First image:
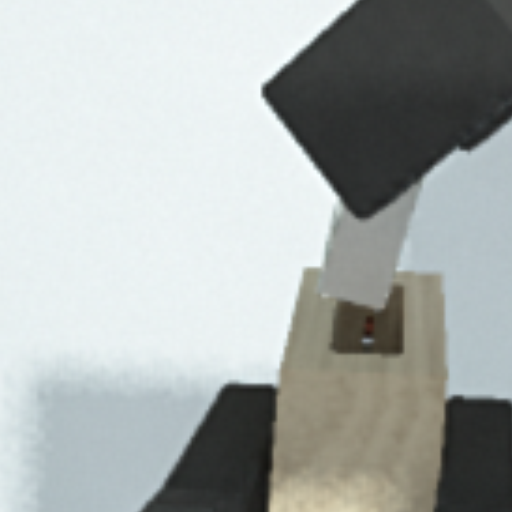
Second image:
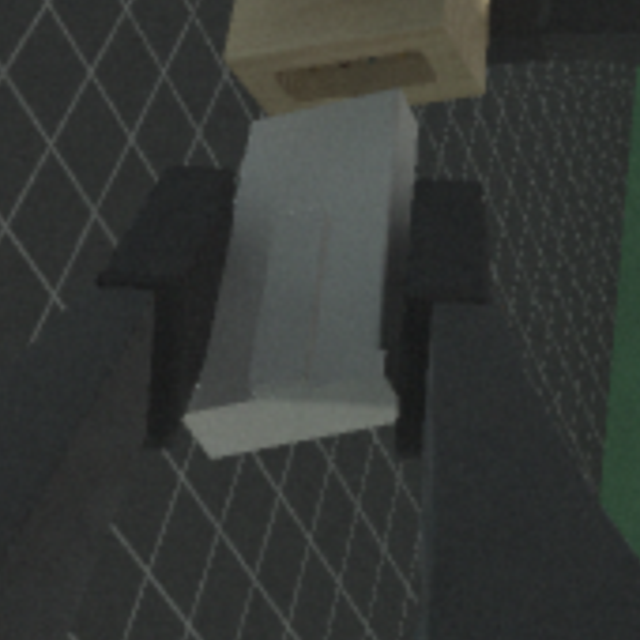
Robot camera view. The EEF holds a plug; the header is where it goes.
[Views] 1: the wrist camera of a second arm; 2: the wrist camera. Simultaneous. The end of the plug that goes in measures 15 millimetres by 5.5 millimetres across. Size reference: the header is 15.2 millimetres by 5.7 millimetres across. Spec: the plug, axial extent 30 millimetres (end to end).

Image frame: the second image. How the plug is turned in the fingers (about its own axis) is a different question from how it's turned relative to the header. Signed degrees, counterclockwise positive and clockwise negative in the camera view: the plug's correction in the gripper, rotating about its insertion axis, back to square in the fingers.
-22.1°
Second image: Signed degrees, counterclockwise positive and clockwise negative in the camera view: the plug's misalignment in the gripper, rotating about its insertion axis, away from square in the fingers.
22.1°
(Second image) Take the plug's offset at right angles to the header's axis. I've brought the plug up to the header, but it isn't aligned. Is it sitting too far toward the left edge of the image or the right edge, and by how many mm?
The left edge, 1.4 mm
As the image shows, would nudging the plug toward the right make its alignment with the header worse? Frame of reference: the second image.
No
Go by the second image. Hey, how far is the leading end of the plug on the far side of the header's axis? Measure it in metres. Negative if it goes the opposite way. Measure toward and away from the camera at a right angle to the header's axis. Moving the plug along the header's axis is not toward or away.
+0.0024
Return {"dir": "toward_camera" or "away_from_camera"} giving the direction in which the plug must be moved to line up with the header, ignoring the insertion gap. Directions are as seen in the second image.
{"dir": "toward_camera"}
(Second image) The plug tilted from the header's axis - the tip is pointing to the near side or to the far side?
Far side
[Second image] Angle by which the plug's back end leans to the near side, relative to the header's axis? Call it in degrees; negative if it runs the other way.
+13.0
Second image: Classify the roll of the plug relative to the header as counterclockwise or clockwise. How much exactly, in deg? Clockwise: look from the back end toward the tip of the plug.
Clockwise, 0.1 deg
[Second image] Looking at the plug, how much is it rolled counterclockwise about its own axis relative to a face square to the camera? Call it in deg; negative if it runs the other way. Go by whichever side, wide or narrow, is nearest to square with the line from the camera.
+26.4
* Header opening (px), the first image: (369, 316)
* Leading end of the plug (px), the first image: (355, 263)
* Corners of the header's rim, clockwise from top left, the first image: (339, 281), (405, 284), (403, 355), (328, 352)
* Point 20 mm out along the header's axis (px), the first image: (388, 75)
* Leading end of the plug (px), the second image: (335, 122)
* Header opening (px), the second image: (355, 77)
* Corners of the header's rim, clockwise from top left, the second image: (270, 73), (420, 49), (440, 81), (294, 103)
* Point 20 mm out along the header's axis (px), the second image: (330, 283)
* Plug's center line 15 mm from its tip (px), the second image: (317, 256)
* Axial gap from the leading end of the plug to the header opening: 0.0036 m
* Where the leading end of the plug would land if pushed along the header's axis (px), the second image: (339, 88)
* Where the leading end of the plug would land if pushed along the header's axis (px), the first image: (352, 304)
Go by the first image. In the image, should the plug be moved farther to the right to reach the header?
Yes
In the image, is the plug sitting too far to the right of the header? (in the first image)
No
